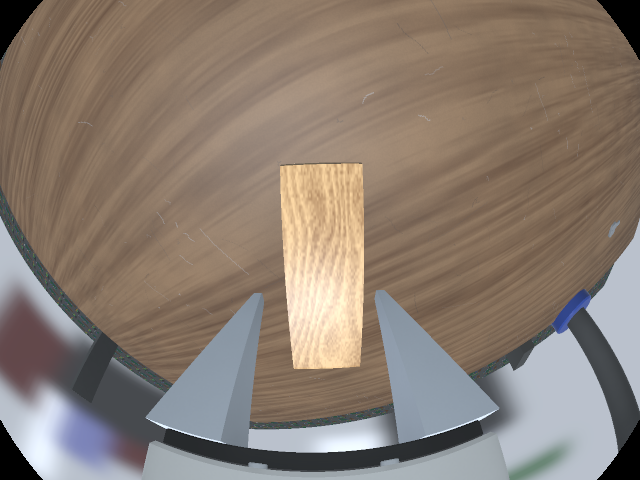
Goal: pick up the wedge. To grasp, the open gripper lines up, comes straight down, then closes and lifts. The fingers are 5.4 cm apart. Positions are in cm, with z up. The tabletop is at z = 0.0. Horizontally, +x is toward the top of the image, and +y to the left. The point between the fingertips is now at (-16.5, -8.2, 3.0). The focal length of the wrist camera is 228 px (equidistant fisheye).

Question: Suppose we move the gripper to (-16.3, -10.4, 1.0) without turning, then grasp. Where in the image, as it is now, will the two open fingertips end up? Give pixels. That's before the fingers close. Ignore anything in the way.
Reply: (309, 268) and (405, 264)

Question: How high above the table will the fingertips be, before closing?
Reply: 1.0 cm

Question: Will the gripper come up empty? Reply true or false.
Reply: true

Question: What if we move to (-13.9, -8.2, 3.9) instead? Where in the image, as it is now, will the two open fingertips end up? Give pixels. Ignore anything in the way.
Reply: (246, 267) and (388, 264)

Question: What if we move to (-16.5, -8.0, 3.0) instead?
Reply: (258, 296) and (370, 294)

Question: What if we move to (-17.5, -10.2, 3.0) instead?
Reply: (305, 310) and (408, 304)
